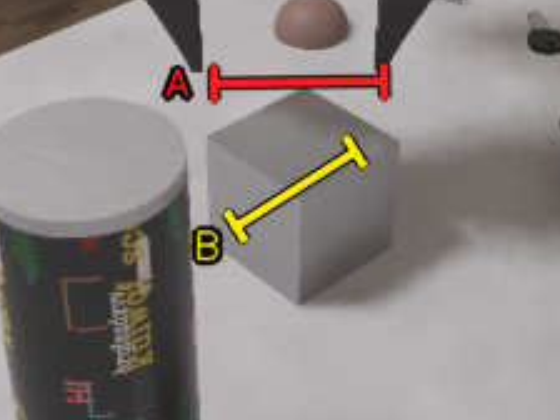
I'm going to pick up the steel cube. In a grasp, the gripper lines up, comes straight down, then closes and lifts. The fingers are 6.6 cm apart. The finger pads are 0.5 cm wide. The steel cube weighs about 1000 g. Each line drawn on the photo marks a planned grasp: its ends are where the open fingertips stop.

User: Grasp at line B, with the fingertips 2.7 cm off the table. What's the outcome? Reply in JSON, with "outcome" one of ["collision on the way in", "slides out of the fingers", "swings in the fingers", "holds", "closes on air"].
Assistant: {"outcome": "holds"}
